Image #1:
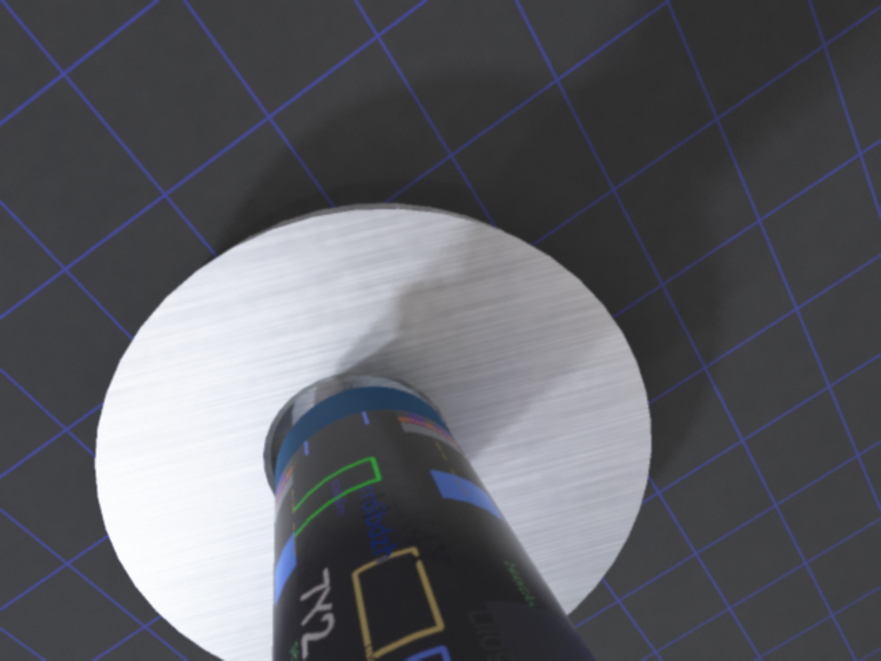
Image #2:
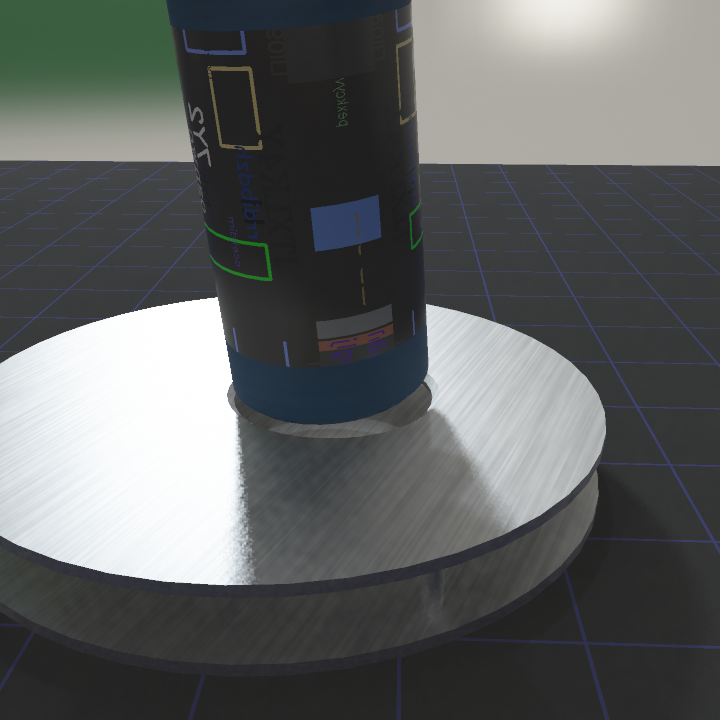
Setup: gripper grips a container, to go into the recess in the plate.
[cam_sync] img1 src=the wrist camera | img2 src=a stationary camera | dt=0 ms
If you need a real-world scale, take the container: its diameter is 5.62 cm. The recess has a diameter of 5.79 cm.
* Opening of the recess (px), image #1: (360, 459)
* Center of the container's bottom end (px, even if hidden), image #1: (366, 465)
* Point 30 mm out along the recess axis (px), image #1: (359, 516)
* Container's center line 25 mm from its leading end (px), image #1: (380, 512)
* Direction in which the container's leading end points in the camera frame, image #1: [-0.25, -0.30, 0.92]
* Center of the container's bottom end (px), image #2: (331, 374)
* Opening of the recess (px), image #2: (333, 389)
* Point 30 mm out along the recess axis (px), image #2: (332, 291)
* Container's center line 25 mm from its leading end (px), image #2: (322, 296)
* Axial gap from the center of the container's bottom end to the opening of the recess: 6 mm
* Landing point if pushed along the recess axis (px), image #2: (331, 392)
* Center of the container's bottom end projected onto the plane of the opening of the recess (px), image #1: (366, 456)
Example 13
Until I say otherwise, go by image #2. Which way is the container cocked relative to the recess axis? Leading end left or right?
Right
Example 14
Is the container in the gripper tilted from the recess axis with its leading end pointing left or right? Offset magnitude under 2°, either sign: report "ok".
Right
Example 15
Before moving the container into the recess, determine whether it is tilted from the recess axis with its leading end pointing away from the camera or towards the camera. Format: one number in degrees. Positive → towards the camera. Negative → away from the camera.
-6.5
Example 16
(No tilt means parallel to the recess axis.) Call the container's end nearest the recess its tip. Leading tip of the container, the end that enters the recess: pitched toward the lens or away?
Away
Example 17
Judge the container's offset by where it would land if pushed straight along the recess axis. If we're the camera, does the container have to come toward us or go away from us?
away from us
